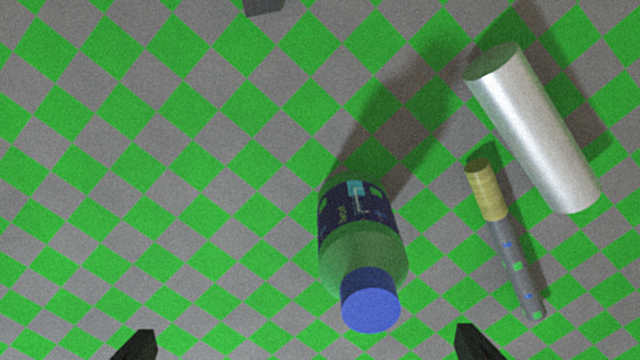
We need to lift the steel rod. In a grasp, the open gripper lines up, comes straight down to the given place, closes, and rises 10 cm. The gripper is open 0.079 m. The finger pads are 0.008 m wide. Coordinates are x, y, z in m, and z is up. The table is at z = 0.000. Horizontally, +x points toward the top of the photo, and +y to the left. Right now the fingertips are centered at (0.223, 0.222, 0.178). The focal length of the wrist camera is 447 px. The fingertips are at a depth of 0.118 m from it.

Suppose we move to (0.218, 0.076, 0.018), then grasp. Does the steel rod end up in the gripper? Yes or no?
No

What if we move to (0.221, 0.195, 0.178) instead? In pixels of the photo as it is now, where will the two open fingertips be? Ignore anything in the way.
(256, 343) and (551, 337)

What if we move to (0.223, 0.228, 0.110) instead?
(191, 209) and (388, 206)

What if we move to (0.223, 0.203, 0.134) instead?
(247, 243) and (470, 240)

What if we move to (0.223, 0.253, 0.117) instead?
(123, 220) and (329, 217)

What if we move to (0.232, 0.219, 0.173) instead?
(165, 295) and (462, 290)
